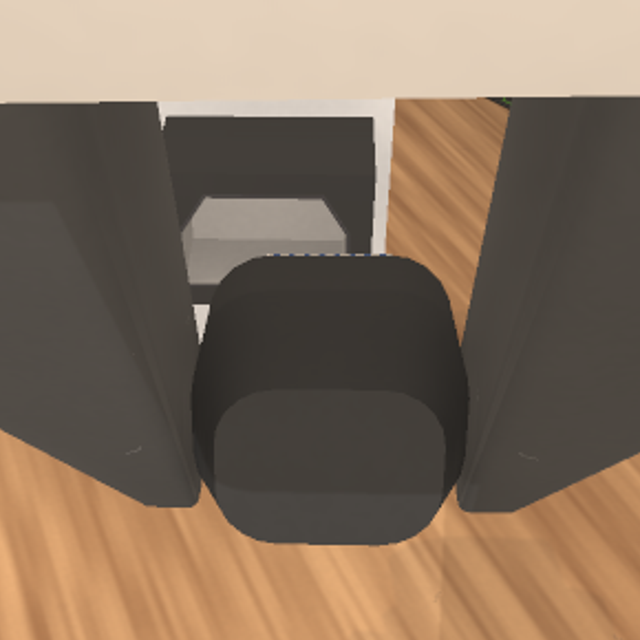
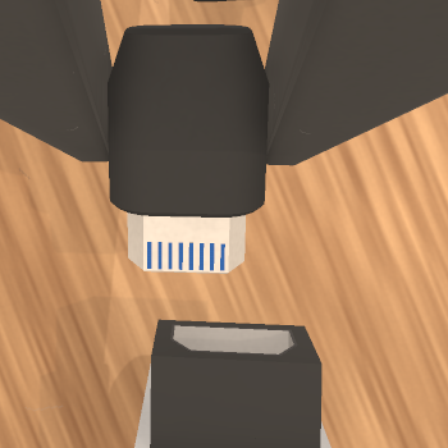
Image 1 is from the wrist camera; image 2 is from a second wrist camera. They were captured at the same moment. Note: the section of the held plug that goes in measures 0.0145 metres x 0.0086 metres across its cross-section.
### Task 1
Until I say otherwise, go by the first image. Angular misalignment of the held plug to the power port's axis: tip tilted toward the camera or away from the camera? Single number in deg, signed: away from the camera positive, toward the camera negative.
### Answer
12
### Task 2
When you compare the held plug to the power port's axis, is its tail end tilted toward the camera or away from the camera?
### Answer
toward
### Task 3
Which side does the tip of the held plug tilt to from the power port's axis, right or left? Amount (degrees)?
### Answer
0 degrees
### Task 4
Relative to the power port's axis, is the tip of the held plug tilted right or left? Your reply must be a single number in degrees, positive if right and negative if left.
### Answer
0
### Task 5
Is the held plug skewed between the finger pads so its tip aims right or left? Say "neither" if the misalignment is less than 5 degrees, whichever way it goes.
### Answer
neither
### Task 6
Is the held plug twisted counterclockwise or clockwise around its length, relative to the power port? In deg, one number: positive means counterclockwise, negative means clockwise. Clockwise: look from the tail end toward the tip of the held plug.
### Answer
1
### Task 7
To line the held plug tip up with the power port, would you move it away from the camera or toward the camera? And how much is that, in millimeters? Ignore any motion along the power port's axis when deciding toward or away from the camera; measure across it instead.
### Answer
0.8 mm away
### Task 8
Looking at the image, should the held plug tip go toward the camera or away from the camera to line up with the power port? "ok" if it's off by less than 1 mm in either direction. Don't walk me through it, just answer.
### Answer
ok
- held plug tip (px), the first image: (329, 301)
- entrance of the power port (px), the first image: (263, 242)
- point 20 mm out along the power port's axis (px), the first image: (251, 373)
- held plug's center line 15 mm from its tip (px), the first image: (328, 376)
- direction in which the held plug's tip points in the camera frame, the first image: [0.08, -0.47, 0.88]
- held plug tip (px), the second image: (185, 258)
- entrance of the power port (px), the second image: (232, 339)
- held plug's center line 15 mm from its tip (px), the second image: (186, 144)
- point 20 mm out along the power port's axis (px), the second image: (235, 182)
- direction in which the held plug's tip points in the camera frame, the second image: [0.01, 0.97, 0.24]
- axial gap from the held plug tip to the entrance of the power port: 10.3 mm
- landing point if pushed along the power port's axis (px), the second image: (184, 339)
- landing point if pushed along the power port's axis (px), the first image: (330, 238)
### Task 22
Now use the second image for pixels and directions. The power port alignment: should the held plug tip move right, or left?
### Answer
right
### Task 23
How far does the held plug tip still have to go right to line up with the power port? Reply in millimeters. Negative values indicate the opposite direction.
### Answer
6.1
